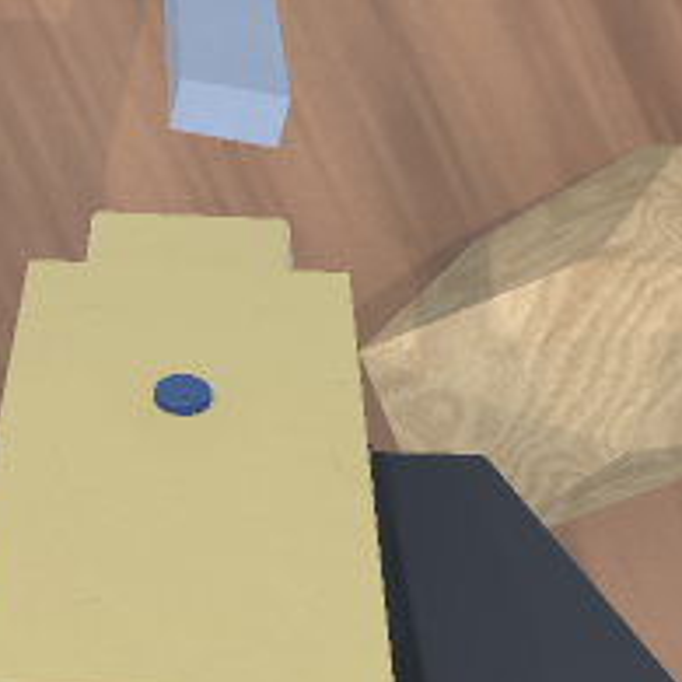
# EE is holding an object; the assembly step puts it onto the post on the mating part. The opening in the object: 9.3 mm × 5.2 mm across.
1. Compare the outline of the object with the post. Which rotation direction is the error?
Counterclockwise

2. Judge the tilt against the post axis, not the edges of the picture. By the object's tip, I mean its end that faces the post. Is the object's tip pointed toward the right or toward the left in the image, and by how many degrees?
Toward the right, 2°

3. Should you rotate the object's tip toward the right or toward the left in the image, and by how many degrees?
Toward the left, 2°

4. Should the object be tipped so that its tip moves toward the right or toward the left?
Its tip should move toward the left.

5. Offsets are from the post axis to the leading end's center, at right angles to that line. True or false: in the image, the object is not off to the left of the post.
False

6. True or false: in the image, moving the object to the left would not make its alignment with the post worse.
False

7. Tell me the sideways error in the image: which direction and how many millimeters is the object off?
Left, 3.7 mm

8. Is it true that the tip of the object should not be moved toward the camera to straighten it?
No

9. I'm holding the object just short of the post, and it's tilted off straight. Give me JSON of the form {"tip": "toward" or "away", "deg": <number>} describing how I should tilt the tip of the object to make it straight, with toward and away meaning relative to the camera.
{"tip": "toward", "deg": 5}

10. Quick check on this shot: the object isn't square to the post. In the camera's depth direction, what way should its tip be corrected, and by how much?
Toward the camera, 5°
